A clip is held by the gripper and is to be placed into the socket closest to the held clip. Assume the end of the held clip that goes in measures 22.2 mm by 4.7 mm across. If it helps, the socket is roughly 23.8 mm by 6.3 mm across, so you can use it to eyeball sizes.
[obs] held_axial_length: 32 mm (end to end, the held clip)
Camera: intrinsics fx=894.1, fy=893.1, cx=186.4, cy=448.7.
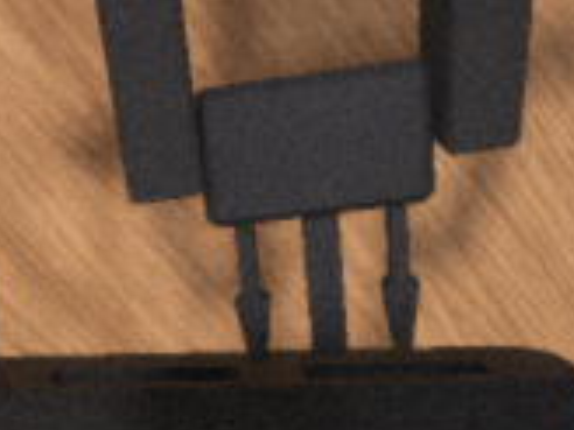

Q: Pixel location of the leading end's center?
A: (329, 350)
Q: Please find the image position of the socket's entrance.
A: (395, 369)
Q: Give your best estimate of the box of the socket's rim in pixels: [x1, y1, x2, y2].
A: [300, 361, 491, 377]
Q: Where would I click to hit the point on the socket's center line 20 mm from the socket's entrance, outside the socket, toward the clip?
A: (407, 208)
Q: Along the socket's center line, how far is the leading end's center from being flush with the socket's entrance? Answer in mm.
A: 2.8 mm
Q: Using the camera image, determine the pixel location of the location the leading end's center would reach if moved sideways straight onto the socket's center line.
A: (397, 348)
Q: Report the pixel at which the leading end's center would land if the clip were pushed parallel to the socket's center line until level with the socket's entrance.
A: (328, 372)
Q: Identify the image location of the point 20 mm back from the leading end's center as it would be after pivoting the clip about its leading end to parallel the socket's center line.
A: (338, 185)
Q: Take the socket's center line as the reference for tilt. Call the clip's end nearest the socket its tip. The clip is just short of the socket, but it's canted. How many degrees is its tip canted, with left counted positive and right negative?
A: -7°
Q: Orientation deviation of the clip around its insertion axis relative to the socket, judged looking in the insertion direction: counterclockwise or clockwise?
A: clockwise
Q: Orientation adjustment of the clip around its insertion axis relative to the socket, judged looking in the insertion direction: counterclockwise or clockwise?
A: counterclockwise
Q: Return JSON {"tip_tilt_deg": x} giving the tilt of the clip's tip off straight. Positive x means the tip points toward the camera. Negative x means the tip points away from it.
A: {"tip_tilt_deg": -6}
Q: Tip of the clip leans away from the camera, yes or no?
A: Yes
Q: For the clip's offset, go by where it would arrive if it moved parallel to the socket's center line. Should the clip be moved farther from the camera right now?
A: Yes
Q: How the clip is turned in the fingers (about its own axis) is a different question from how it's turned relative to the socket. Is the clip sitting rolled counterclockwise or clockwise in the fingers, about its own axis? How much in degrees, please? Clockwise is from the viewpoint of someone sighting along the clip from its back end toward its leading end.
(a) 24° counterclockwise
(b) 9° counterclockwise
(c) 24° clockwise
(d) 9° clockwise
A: d
